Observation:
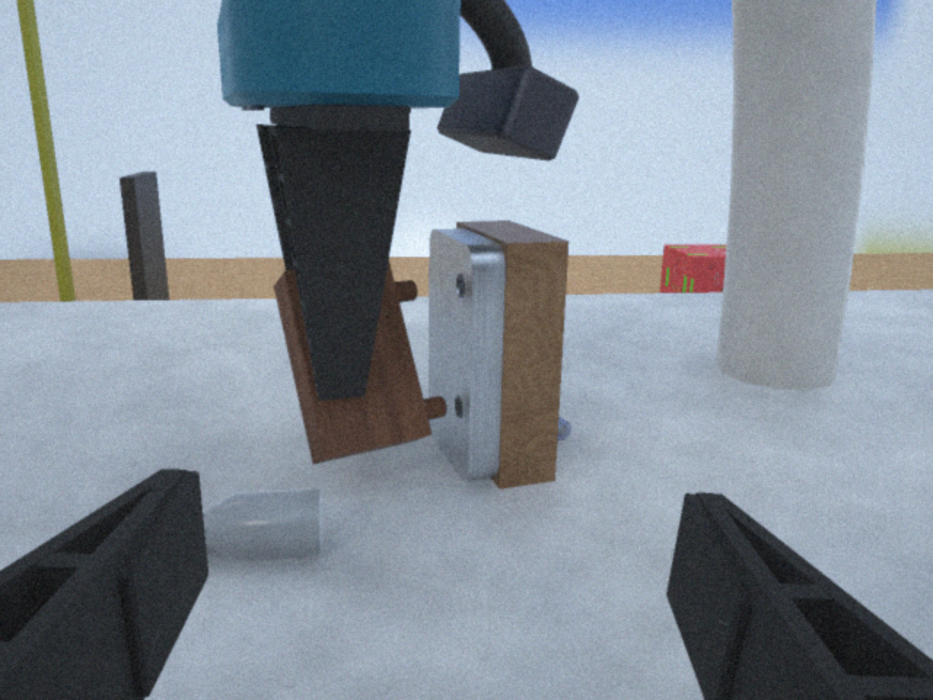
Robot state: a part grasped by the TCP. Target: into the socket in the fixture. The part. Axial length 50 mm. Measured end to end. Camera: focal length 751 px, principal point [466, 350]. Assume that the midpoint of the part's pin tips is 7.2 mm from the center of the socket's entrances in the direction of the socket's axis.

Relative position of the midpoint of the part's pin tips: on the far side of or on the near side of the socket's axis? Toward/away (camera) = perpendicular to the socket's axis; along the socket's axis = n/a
Far side

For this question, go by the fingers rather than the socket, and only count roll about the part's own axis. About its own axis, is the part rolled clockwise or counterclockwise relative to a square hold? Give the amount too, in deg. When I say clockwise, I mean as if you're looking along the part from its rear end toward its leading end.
Counterclockwise, 30 degrees

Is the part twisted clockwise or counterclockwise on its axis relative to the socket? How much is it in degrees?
Counterclockwise, 30 degrees

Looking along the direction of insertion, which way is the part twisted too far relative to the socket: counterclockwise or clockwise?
counterclockwise

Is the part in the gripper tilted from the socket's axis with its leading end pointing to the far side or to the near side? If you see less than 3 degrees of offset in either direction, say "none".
Far side

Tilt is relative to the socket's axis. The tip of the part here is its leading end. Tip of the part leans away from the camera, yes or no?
Yes

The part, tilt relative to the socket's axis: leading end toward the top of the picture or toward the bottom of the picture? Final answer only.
Up

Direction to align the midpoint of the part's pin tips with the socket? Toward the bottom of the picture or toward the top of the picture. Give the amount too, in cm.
Down, 0.13 cm

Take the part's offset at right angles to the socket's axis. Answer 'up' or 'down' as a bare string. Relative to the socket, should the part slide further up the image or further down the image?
down
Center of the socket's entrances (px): [459, 348]
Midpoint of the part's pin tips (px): [427, 347]
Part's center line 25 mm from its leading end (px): [366, 357]
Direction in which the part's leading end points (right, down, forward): [0.86, -0.14, 0.49]
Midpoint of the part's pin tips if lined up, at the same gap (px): [440, 350]
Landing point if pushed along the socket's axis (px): [446, 346]
